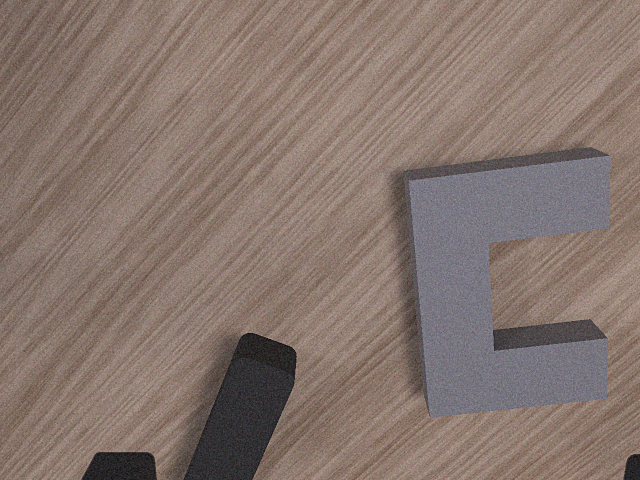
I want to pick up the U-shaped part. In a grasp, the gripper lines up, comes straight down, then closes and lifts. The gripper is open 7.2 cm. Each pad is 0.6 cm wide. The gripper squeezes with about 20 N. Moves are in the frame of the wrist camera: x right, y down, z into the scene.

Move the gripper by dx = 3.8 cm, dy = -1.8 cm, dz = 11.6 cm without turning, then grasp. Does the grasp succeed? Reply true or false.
false

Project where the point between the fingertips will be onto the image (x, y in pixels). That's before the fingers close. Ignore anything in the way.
(463, 294)

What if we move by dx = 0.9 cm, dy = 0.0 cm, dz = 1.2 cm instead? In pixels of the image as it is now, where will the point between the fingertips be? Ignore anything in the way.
(435, 448)
